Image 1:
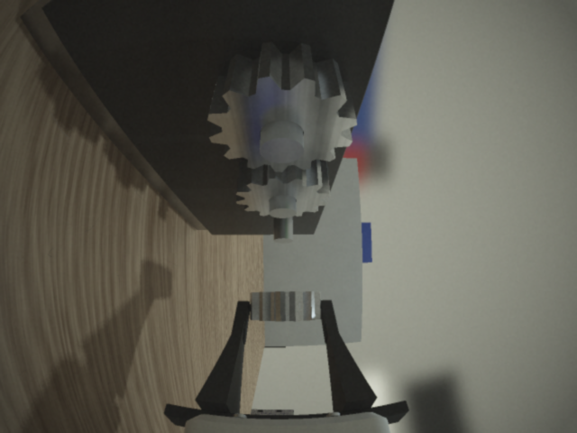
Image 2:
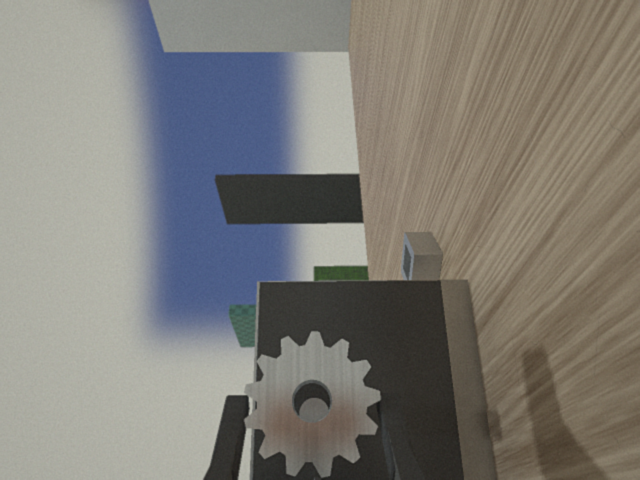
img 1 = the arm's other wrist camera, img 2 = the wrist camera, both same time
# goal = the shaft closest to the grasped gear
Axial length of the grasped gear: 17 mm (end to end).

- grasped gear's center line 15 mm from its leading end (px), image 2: (312, 400)
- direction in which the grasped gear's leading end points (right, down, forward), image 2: [-0.01, 0.37, 0.93]
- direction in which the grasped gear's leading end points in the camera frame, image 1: [-0.01, -0.94, 0.35]
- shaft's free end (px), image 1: (283, 240)
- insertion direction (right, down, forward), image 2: [-0.01, 0.37, 0.93]

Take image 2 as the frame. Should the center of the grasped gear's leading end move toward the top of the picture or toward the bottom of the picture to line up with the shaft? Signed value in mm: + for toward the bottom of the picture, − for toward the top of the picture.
3.7

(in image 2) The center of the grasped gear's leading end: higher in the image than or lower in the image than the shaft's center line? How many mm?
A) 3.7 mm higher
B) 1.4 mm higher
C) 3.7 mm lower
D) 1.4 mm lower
A
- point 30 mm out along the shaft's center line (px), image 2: (314, 413)
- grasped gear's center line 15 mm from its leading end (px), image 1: (285, 317)
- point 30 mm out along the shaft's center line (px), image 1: (283, 288)

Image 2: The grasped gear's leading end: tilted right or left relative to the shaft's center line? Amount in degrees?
0.0 deg
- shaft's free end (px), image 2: (314, 413)
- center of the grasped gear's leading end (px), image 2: (312, 402)
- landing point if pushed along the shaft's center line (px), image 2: (312, 404)
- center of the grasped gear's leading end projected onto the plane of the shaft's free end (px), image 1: (284, 242)
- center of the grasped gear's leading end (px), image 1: (285, 293)
